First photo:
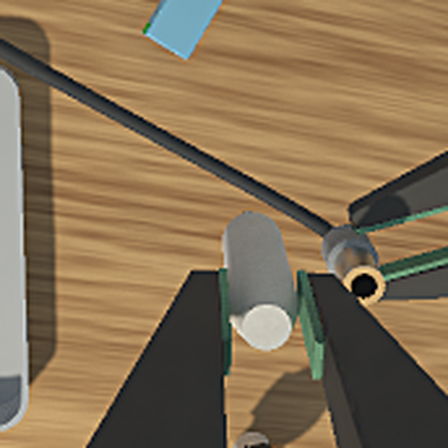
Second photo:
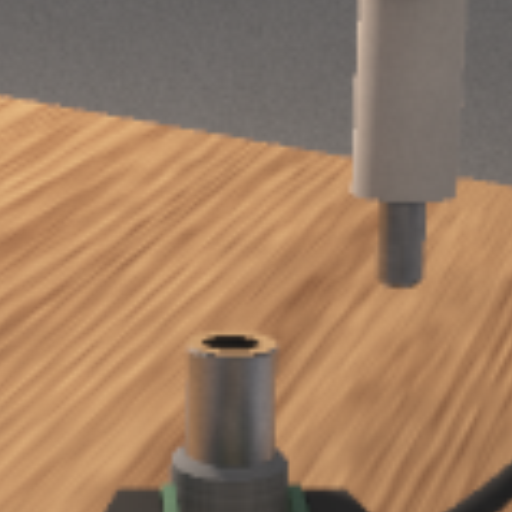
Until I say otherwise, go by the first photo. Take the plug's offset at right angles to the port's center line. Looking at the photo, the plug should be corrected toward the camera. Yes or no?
No
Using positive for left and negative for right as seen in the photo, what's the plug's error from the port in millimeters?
+19.6 mm
